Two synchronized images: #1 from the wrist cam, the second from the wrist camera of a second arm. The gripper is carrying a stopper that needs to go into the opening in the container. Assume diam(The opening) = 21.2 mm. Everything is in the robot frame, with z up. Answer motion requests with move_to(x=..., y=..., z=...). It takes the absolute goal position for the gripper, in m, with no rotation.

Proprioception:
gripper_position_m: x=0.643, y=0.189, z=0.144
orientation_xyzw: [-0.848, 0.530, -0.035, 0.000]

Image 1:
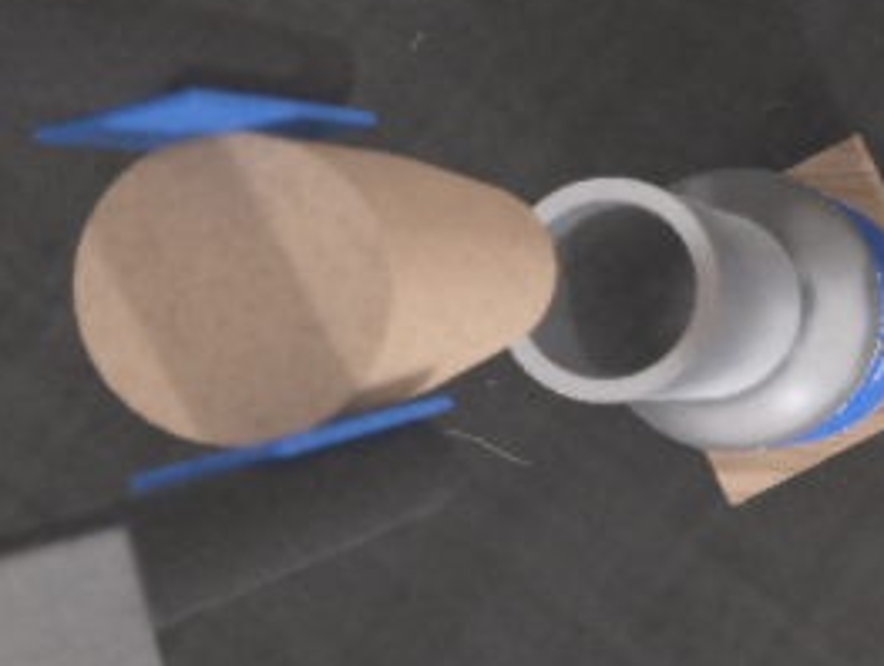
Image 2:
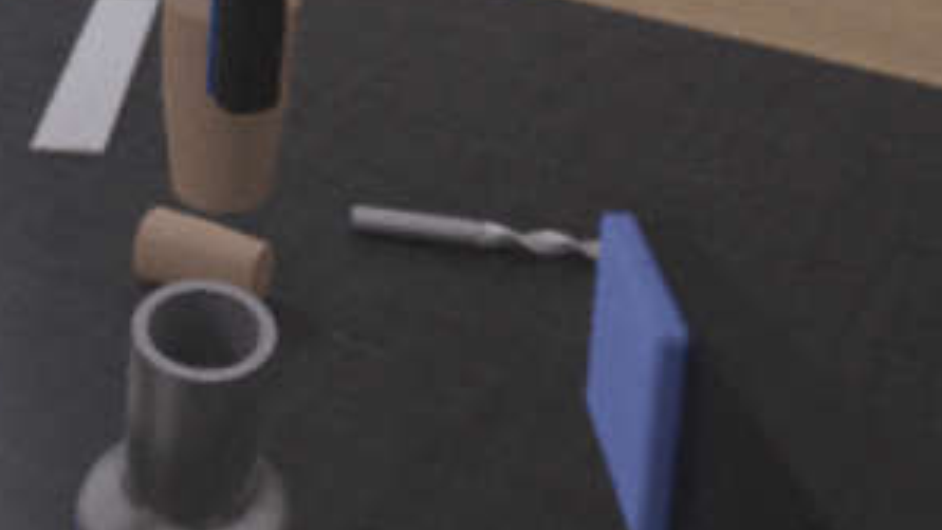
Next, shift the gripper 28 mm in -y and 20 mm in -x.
move_to(x=0.623, y=0.161, z=0.144)
